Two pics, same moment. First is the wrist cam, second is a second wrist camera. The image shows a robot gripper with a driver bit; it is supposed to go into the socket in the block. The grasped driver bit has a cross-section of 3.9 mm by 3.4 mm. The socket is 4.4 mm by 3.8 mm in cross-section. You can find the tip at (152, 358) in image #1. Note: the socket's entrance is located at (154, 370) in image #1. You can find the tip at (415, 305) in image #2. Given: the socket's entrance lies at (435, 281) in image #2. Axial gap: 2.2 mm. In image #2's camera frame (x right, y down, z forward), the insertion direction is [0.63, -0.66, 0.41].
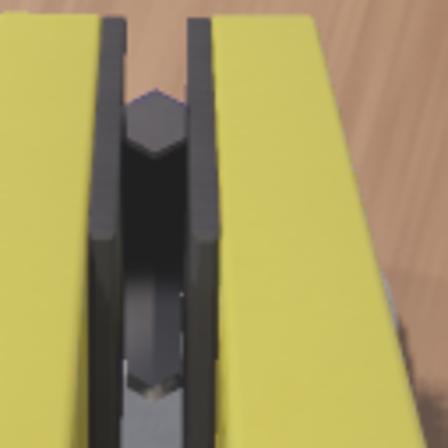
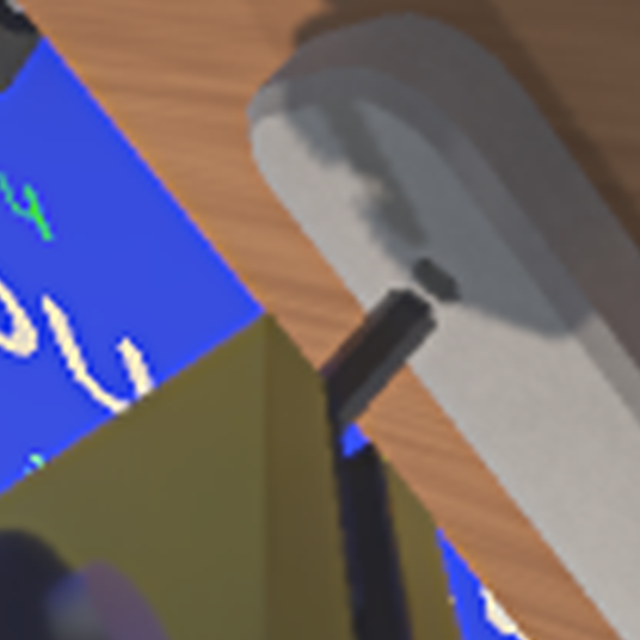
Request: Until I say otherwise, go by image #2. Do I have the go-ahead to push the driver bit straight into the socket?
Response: Yes. It's lined up and straight, so push it straight in.
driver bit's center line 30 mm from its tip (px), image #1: (155, 168)
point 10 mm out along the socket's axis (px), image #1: (154, 316)
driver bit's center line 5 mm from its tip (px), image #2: (369, 358)
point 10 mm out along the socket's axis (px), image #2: (342, 387)
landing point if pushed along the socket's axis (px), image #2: (436, 282)
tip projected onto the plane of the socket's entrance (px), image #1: (152, 369)
